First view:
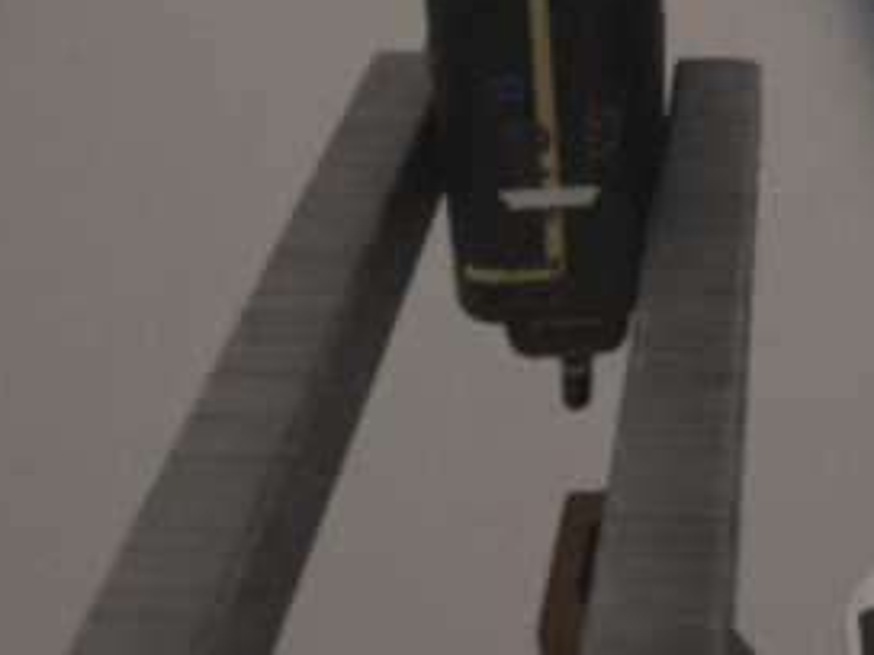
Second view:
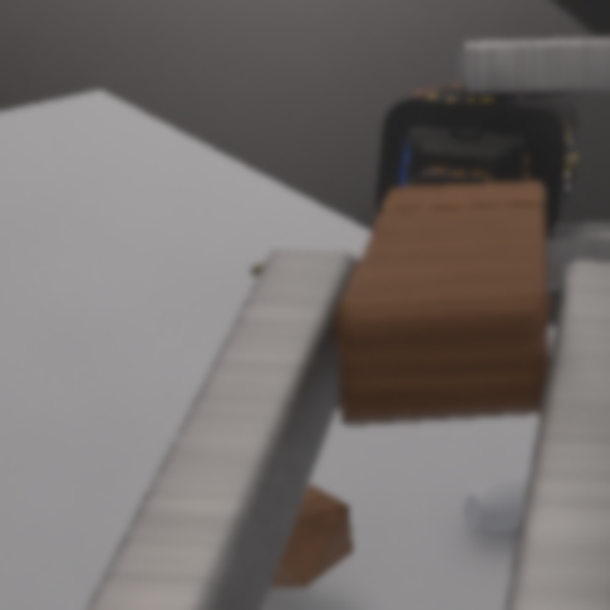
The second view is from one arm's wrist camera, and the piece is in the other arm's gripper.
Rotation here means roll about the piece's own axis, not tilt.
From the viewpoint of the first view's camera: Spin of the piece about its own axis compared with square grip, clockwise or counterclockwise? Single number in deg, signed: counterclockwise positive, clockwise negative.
6.3

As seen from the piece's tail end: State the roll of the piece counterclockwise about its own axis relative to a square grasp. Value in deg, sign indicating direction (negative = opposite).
6.3
